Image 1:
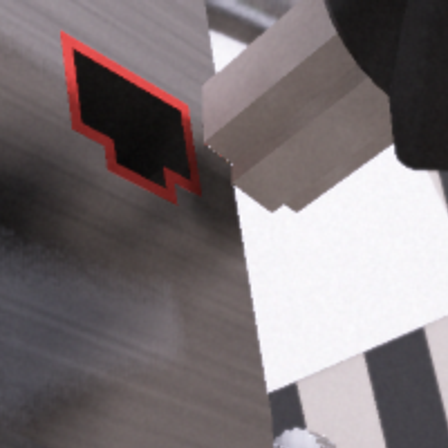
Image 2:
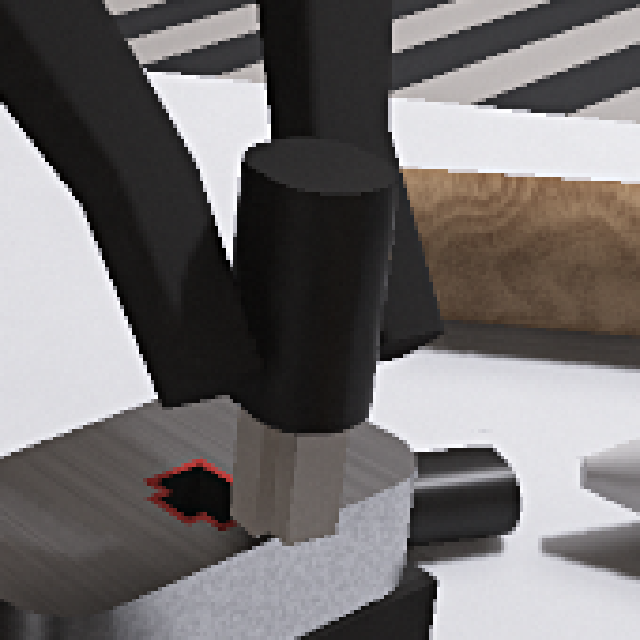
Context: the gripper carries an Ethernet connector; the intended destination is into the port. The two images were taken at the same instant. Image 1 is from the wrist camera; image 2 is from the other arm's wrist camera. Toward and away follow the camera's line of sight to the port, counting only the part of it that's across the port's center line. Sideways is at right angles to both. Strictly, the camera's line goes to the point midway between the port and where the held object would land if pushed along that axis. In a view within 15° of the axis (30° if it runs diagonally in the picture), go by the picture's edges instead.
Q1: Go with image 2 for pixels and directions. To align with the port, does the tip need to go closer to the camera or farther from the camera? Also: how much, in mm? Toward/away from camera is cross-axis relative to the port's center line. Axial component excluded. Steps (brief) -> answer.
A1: Image 2: tip at (282, 517), port at (210, 493)
Image 1: tip at (248, 152), port at (133, 116)
Let g be the gap along the axis, d the offset away from image 2's camera, and s the offset to the right in image 2
s ≈ 8.4 mm
In image 2 it looks -2.3 mm out along the axis: 0.86 g + 0.52 d - 0.01 s = -2.3
In image 1 it looks 8.3 mm across the axis (down is positive): -1.0 d + 0.04 s = 8.3
Solving: g = 2.2 mm, d = -8.0 mm
Answer: farther, 8.0 mm
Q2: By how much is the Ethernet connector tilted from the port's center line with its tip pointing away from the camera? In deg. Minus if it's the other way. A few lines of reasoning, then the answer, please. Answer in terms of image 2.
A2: If it were straight, the Ethernet connector would be seen about 58° from end-on
It's seen about 59° from end-on
Its back end leans 59 - 58 = 1° farther from the camera, so its tip points closer to the camera
Answer: -1
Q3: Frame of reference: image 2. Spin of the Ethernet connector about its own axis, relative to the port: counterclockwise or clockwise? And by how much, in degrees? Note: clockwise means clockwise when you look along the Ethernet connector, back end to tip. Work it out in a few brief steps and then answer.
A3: Across its tip, its midline runs from (249, 525) to (315, 509)
Matched to the port, that would run from (254, 528) to (310, 506)
So it's rolled about 11° clockwise
Answer: clockwise, 11 degrees
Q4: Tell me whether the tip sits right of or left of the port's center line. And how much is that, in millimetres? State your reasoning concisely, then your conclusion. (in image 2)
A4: Tip at (282, 517), port at (210, 493)
Gap along the axis ≈ 2.3 mm
Pushed straight in, it lands at (281, 534)
Its miss has a component of 73.1 px right
Scale that way ≈ 8.66 px/mm
Offset = 73.1 / 8.66 = 8.4 mm
Answer: right, 8.4 mm
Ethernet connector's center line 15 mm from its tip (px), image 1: (387, 43)
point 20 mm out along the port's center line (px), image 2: (219, 343)
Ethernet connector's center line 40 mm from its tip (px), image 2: (317, 183)
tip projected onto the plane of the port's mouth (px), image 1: (229, 166)
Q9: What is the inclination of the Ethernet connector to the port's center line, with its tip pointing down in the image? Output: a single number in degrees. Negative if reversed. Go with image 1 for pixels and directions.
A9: 1
